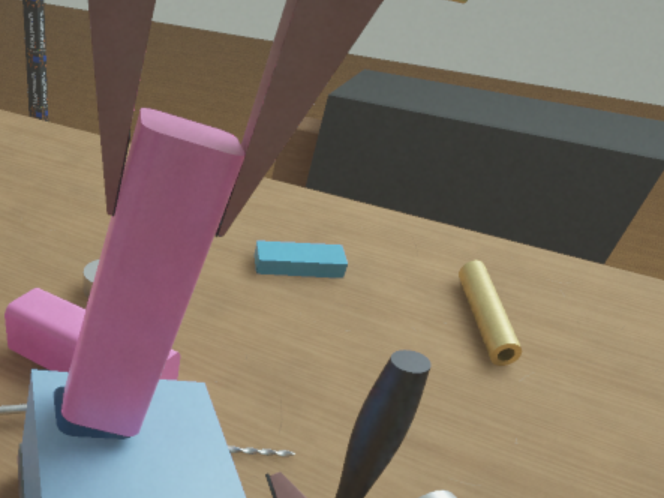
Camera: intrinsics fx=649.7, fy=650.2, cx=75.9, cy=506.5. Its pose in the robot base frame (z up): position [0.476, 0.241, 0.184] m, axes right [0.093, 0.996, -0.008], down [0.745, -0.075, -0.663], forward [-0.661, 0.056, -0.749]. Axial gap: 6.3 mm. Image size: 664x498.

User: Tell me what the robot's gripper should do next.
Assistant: Swing the gripped workpiece's rear end 4° left and 6° to the near side, pivoting on its leading end. Twist it 10° counterclockwise, as seen from its rear end. Shift the gripped workpiece 3.1 mm left and 3.9 mm to the far side. Then push it straight in.
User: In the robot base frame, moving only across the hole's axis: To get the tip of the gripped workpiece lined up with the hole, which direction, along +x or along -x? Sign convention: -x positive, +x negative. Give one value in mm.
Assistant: 4.5
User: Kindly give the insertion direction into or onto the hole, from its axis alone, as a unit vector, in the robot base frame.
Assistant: [0.00, -0.17, -0.99]
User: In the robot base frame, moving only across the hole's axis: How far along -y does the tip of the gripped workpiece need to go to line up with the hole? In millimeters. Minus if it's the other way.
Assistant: 2.0
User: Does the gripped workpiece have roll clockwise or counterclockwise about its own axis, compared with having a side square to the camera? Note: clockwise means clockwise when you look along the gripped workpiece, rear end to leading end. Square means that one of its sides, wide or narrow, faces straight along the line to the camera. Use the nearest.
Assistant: counterclockwise
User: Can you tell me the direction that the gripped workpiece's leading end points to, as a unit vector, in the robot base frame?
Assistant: [0.09, -0.26, -0.96]
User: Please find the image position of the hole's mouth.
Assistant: (93, 411)
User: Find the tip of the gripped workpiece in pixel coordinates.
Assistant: (101, 407)
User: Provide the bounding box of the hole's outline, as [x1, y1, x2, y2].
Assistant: [52, 384, 136, 440]
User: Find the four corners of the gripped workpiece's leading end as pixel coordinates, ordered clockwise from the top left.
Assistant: (66, 377), (138, 396), (140, 439), (60, 420)
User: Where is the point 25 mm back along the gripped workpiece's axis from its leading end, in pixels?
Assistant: (118, 355)
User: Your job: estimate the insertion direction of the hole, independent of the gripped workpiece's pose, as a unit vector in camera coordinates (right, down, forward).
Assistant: [-0.16, 0.67, 0.73]
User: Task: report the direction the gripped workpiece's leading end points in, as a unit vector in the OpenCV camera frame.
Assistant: [-0.24, 0.72, 0.65]
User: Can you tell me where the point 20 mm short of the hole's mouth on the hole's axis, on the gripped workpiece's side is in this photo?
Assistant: (101, 374)
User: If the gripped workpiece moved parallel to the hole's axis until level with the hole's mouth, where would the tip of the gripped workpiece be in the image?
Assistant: (99, 418)
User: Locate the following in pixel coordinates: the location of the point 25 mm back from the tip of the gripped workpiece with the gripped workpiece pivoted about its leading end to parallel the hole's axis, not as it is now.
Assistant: (113, 358)
